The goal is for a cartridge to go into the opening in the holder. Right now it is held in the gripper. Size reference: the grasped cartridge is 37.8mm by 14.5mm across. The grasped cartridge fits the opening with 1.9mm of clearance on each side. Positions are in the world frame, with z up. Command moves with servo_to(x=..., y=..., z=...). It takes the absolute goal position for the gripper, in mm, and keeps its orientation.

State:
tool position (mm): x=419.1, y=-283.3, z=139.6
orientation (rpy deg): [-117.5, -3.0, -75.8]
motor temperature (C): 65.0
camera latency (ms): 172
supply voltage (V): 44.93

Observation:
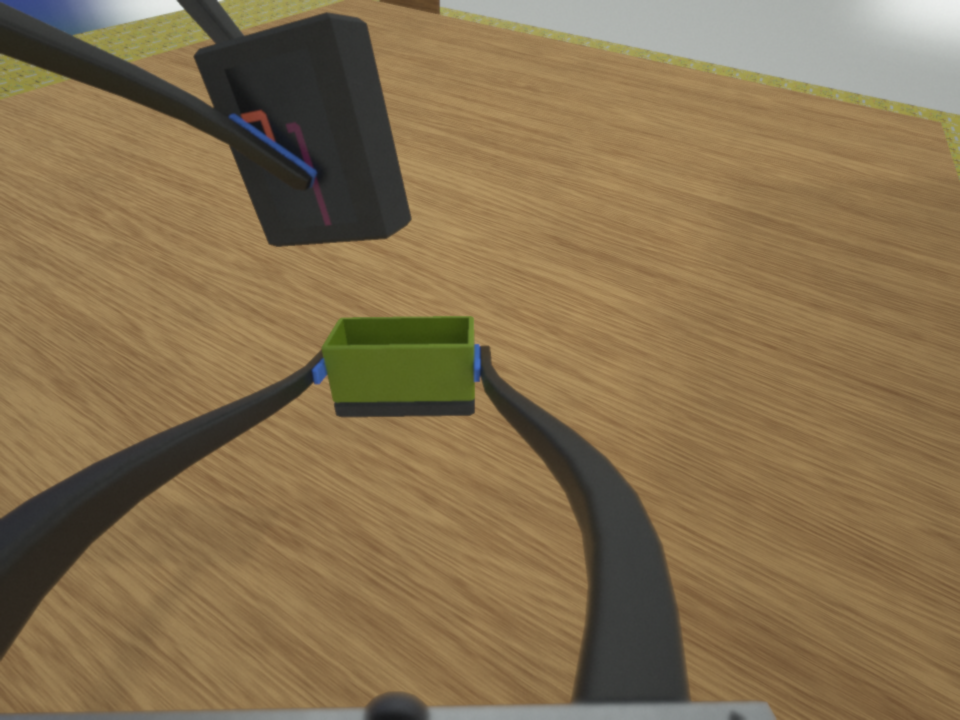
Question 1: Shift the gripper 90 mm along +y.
servo_to(x=419.1, y=-193.3, z=139.6)
